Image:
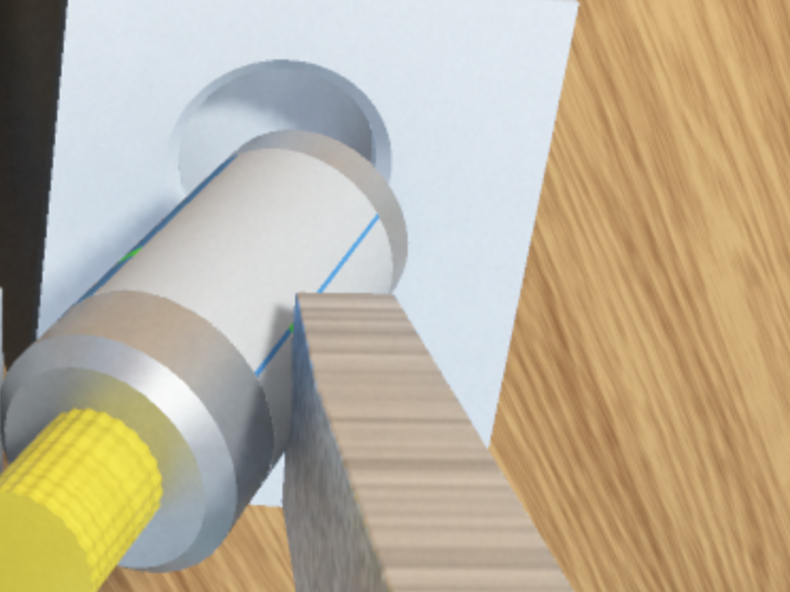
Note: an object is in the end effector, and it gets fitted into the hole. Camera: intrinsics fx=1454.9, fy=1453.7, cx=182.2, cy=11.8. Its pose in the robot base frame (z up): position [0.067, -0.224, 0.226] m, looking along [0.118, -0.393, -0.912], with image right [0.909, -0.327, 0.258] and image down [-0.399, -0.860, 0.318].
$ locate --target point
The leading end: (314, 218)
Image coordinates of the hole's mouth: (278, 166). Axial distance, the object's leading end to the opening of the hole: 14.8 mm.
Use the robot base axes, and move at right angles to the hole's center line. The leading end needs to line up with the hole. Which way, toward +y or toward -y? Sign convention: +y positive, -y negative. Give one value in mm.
+1
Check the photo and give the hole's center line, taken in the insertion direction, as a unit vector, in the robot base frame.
[0.20, -0.10, -0.97]
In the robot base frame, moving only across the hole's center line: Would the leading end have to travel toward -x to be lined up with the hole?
Yes
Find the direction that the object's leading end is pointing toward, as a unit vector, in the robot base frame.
[0.63, -0.20, -0.75]
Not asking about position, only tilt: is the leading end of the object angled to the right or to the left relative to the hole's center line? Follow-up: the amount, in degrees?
Right, 28°
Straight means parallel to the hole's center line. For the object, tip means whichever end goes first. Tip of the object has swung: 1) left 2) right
2
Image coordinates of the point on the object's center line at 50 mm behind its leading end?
(100, 470)
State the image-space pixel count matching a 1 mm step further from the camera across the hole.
7.4
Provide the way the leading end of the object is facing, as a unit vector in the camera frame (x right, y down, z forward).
[0.44, -0.31, 0.84]
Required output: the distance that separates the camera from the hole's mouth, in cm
18.2 cm
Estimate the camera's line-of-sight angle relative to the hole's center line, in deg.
24°
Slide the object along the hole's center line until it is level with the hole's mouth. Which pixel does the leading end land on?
(300, 166)
